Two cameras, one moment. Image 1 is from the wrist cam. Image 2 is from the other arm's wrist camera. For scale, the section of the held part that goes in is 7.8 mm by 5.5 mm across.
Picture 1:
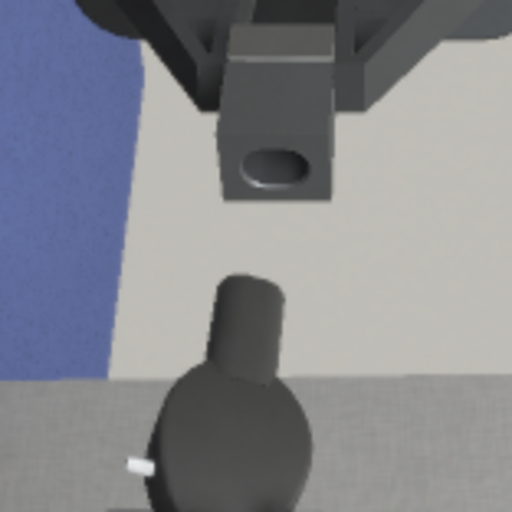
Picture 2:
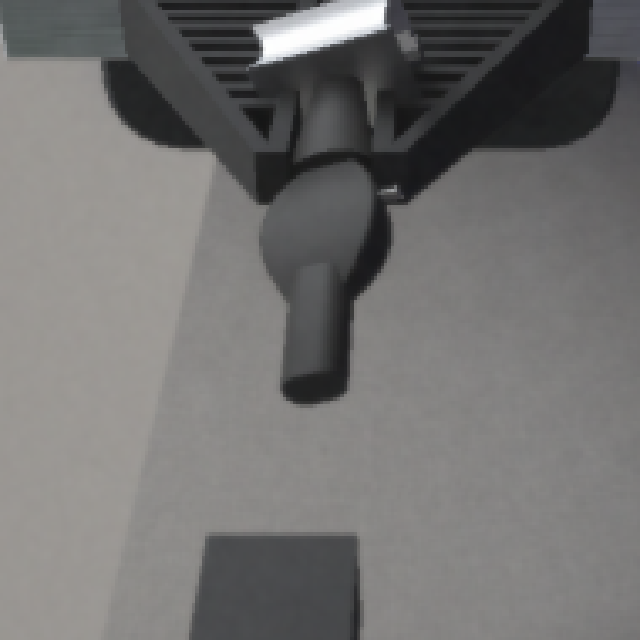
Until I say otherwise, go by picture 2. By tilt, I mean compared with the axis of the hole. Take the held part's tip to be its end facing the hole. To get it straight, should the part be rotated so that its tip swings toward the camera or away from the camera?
Toward the camera
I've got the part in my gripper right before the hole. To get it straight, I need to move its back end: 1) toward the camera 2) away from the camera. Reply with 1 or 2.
2
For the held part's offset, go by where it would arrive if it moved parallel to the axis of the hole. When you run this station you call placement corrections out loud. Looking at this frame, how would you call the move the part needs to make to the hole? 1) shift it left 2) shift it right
1
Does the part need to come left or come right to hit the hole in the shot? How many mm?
Left, 0.7 mm
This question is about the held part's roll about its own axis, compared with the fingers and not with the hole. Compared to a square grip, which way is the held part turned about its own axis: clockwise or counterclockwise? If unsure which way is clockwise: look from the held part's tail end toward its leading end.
clockwise
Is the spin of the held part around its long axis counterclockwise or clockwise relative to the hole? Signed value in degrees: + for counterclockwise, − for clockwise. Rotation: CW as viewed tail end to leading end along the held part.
-19
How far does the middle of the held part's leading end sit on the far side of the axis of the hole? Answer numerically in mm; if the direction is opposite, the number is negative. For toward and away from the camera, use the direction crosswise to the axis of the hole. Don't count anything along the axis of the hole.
-3.0
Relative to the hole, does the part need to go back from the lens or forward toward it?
Back from the lens, 3.0 mm.
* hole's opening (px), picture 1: [275, 169]
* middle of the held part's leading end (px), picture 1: [250, 294]
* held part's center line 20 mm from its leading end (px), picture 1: [233, 422]
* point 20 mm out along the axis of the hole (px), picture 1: [264, 286]
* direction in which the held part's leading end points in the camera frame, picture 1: [0.01, -0.54, 0.84]
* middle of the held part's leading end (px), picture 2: [313, 389]
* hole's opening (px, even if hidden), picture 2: [286, 574]
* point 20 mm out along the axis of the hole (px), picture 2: [302, 431]
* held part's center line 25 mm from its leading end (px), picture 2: [326, 230]
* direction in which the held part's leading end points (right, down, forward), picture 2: [0.00, 0.74, -0.68]
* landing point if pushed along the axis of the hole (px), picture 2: [296, 554]
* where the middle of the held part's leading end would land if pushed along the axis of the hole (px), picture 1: [265, 152]
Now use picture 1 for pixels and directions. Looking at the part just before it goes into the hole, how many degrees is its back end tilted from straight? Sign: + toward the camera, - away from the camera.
+9°
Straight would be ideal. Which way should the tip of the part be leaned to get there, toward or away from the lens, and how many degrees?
Toward the lens, 9°
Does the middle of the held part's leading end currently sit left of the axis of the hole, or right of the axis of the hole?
left
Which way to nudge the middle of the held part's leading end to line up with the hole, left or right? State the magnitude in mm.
1.4 mm right
